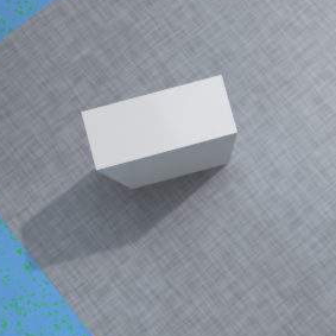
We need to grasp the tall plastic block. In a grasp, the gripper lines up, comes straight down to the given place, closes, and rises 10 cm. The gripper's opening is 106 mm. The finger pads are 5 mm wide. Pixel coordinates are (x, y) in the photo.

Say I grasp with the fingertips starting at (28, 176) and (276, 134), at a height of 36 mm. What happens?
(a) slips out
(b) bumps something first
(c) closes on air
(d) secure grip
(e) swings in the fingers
d
